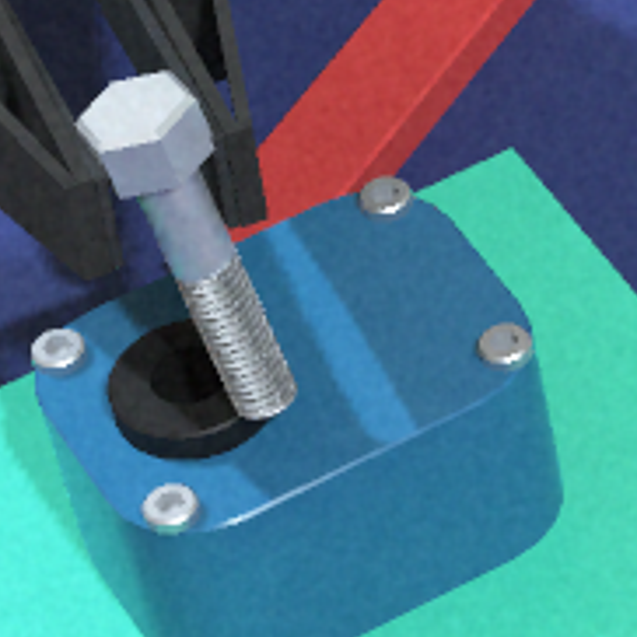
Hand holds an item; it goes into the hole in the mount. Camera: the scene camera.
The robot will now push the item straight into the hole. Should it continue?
Not yet. Tilt the item's top 7 degrees to the right and 8 degrees nearer to the camera, pivoting on its lower end. Move the item 8.0 mm to the left and 8.9 mm further from the camera. Then push it straight in.
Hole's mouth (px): [189, 375]
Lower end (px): [266, 398]
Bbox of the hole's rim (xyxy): [149, 346, 229, 404]
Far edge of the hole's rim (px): [182, 348]
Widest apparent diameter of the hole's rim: 81 px
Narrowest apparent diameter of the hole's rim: 56 px
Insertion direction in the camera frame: [0.05, 0.65, 0.75]
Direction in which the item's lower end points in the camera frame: [0.22, 0.70, 0.68]
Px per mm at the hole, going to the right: 8.5
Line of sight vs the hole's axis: 46 degrees
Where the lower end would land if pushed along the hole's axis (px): [269, 408]
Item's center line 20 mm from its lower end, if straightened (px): [234, 279]
